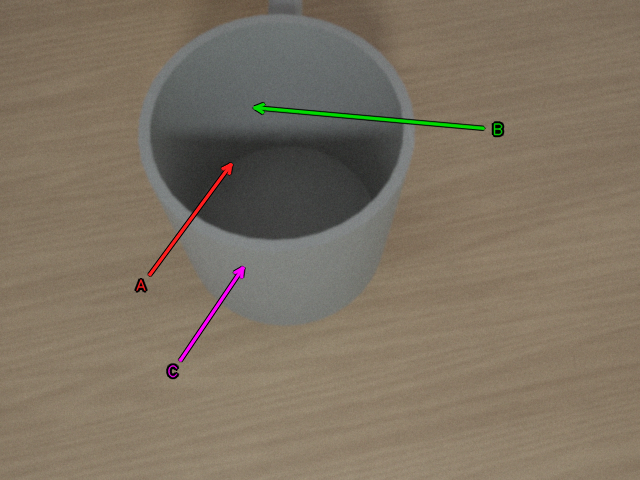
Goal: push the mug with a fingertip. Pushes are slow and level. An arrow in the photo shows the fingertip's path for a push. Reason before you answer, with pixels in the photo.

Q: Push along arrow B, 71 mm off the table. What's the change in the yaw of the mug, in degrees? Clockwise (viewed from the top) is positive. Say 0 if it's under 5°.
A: Center of mass: (284, 180)
Path: (483, 128) to (255, 107)
Looking along the push, its line passes 8 mm right of the center of mass.
Pushing on the right turns it counterclockwise.
Answer: -11
